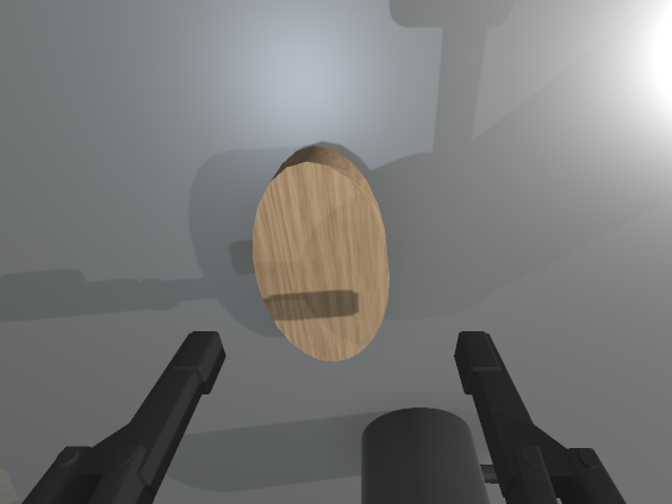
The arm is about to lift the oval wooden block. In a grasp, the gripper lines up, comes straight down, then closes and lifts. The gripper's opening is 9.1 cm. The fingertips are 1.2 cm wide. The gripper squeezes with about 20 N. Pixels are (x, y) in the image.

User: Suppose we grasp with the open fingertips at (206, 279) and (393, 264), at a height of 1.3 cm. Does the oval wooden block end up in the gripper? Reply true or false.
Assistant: true
